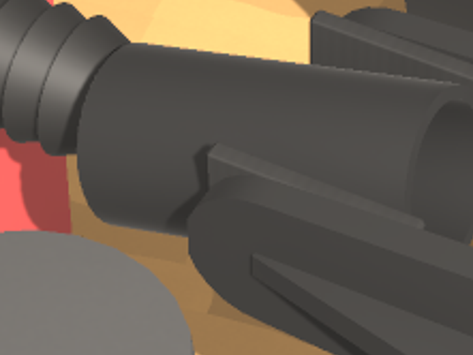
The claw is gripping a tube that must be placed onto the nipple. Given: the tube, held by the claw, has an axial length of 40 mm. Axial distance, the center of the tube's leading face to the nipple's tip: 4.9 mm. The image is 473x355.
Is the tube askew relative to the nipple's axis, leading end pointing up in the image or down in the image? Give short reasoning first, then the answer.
Leading end at x=126, y=133
30 mm back along its center line: x=361, y=168
If it were straight, that would be at x=363, y=224
The difference has a component of 51.2 px up in the image
At about 9.14 px/mm, that's 51.2 / 9.14 = 5.6 mm
Its back end leans asin(5.6 / 30) = 11° that way, so its leading end points down in the image
Answer: down
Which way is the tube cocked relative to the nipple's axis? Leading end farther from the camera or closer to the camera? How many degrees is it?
farther, 10 deg
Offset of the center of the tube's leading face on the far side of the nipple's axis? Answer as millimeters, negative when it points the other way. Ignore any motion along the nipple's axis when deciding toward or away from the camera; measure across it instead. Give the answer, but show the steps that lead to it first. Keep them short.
Leading end at x=126, y=133, nipple at x=110, y=98
Gap along the axis ≈ 4.9 mm
Pushed straight on, it lands at x=88, y=119
Its miss has a component of 12.5 px closer to the camera
Scale that way ≈ 3.47 px/mm
Offset = 12.5 / 3.47 = 3.6 mm
Answer: -3.6
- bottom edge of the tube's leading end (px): x=107, y=224
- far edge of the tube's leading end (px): x=172, y=147
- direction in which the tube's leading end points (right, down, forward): [-0.91, -0.12, 0.40]
